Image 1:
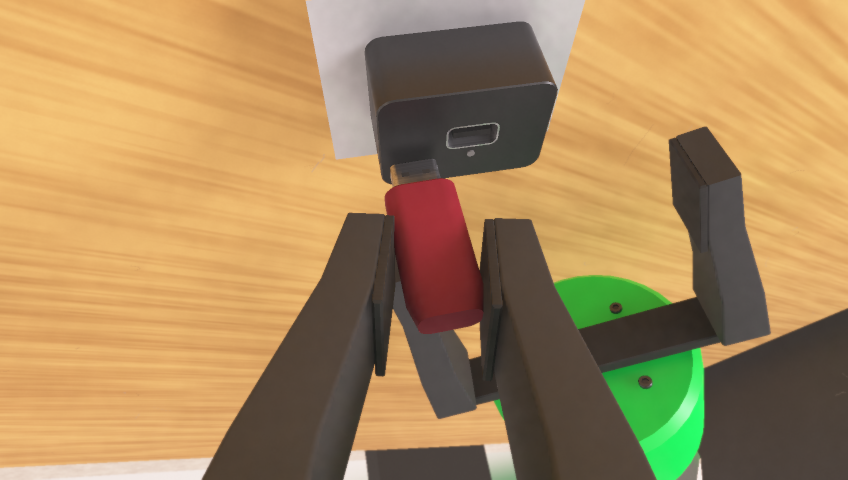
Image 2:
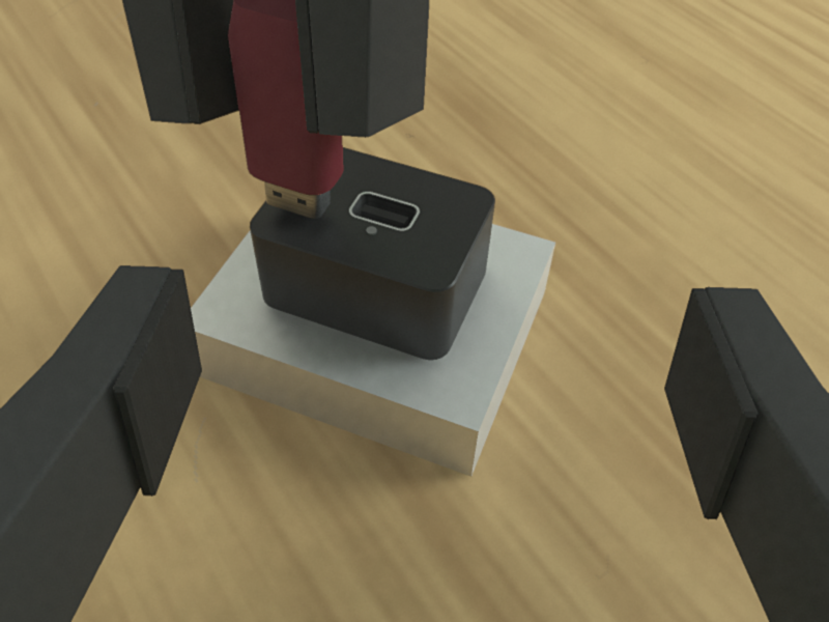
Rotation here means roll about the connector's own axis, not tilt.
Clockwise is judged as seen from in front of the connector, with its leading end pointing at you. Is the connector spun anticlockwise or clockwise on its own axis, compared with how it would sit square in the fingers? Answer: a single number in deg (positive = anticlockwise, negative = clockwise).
0
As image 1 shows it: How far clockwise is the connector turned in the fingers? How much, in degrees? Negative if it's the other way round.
0
